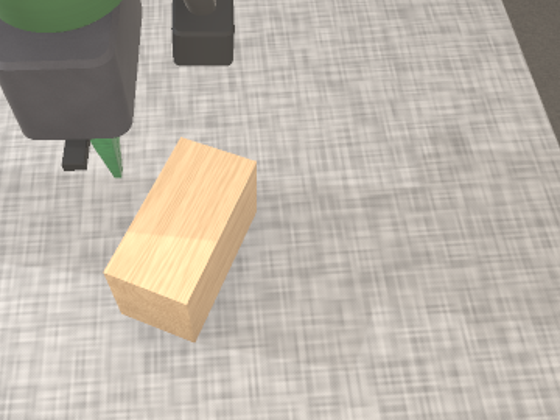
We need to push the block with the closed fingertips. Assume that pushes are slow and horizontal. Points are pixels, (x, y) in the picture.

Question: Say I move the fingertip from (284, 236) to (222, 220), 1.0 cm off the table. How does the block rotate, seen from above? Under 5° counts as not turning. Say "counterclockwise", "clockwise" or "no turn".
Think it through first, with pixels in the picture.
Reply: In the picture, it goes mostly left.
The center of mass is at (187, 238). Projected to the push's height, it's at (190, 253).
The push's line passes above the center of mass.
Pushing left, above the center of mass, turns it counterclockwise.
Answer: counterclockwise
